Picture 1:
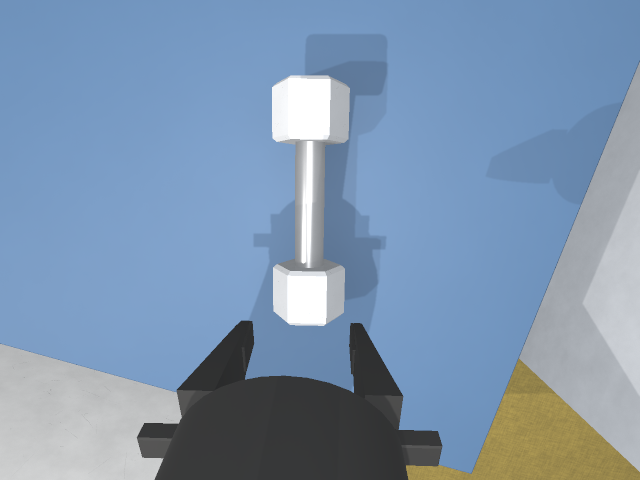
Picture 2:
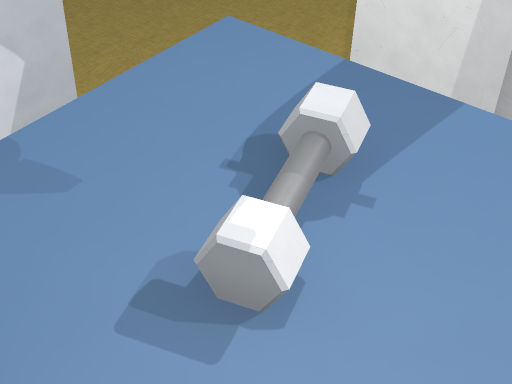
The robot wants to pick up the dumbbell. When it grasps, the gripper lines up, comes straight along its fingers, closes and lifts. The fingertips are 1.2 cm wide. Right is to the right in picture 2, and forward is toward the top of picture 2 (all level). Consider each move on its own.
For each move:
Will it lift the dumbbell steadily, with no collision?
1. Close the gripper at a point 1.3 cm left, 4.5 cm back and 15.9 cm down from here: Yes.
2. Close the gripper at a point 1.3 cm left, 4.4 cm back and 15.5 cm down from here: Yes.
